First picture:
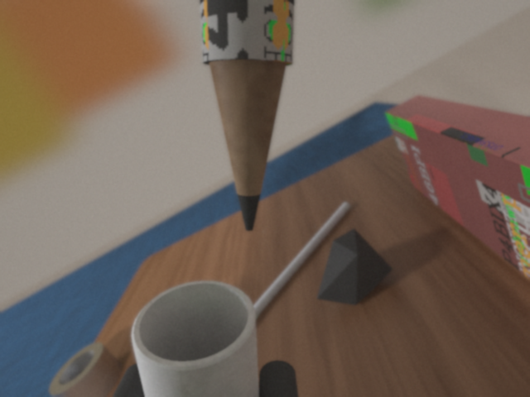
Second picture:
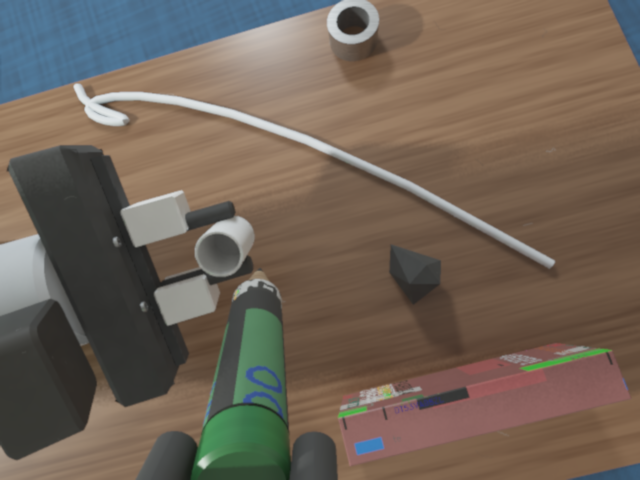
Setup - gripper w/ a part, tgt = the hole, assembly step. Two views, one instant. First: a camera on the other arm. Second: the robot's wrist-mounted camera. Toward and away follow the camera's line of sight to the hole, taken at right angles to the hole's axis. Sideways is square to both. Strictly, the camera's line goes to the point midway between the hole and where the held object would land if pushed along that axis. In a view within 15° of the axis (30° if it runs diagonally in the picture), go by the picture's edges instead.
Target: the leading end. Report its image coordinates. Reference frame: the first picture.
[249, 229]

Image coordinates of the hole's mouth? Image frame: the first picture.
[195, 316]

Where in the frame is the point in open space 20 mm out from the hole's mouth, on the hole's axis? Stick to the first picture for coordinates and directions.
[182, 220]

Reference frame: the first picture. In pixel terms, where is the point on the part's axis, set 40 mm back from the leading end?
[247, 35]

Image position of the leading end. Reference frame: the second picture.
[259, 269]

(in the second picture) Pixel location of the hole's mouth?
[218, 254]

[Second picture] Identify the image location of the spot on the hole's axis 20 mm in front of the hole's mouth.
[207, 268]

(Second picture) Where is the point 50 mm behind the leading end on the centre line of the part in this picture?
[255, 320]

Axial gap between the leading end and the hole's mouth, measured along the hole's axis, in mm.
8 mm

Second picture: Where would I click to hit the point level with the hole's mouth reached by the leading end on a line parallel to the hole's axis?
[262, 263]

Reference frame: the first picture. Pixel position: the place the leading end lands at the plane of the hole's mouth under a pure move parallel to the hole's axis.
[250, 261]

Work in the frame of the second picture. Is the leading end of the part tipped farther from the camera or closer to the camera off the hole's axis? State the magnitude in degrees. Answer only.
Farther, 4 degrees

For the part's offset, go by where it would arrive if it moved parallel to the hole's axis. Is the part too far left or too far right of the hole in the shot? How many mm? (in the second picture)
Right, 19 mm

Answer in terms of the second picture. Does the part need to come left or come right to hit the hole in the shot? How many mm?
Left, 19 mm
